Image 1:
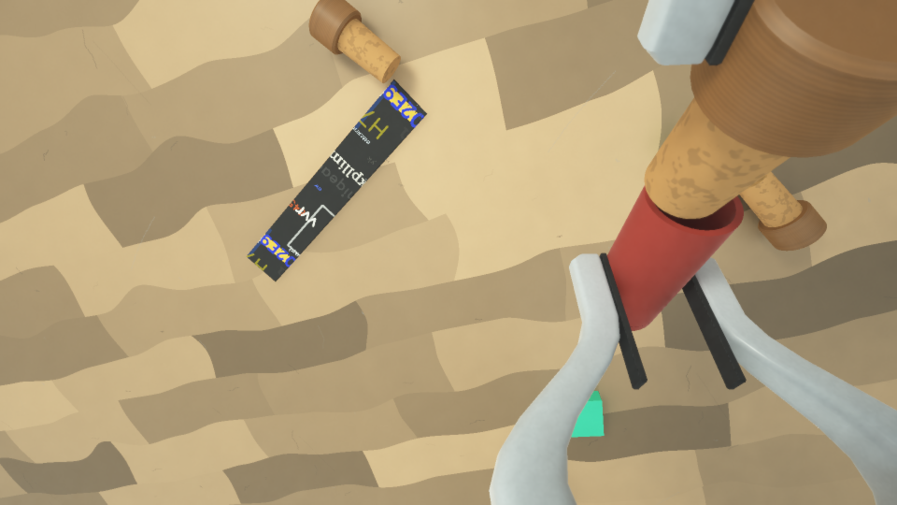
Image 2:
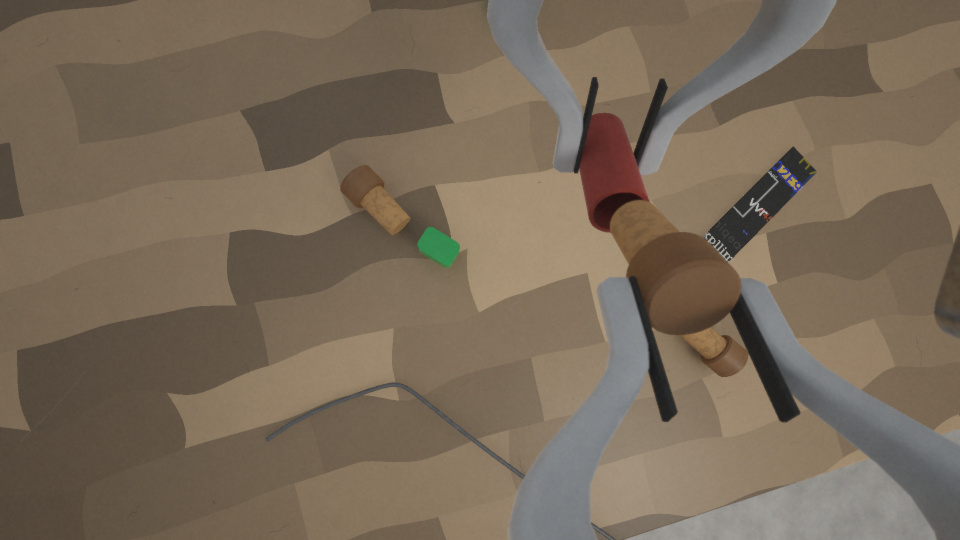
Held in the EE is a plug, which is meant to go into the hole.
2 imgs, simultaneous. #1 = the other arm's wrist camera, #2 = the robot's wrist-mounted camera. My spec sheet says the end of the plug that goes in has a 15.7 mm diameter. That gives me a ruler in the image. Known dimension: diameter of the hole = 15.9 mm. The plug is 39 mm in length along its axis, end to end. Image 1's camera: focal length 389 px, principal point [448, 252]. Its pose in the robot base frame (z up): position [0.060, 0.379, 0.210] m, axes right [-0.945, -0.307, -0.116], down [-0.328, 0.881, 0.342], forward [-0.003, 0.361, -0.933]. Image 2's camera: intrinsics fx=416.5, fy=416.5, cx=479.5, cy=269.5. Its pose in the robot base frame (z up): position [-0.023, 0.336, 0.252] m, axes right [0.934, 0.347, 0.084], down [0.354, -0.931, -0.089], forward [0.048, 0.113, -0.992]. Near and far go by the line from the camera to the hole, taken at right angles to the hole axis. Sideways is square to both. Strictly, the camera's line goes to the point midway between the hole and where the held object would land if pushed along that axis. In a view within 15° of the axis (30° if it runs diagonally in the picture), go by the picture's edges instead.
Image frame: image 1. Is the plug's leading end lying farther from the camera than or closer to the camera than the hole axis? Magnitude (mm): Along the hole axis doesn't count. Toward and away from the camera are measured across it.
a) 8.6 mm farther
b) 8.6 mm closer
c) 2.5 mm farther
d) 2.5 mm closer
d
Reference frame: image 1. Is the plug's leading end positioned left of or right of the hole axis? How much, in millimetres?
Left, 2.8 mm
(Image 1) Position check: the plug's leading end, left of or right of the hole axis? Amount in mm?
Left, 2.8 mm
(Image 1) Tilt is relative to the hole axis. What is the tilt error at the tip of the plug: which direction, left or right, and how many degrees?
Left, 7.4°
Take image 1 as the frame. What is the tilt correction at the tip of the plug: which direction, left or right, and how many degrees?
Right, 7.4°
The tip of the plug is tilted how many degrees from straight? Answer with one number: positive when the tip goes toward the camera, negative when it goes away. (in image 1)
-15.4°
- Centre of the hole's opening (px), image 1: [692, 199]
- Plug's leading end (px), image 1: [685, 183]
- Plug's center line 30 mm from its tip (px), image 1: [806, 57]
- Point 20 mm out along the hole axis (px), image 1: [753, 112]
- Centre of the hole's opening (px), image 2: [618, 211]
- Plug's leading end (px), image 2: [634, 222]
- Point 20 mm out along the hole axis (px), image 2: [631, 260]
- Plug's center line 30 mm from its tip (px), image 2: [676, 279]
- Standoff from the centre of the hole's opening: 4.7 mm
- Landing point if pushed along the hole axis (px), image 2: [631, 211]
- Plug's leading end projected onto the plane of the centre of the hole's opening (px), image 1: [674, 200]
